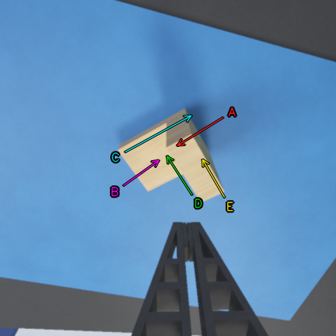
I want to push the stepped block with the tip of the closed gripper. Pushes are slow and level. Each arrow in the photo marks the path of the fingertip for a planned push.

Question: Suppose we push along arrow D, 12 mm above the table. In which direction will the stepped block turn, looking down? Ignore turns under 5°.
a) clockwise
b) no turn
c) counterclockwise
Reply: a
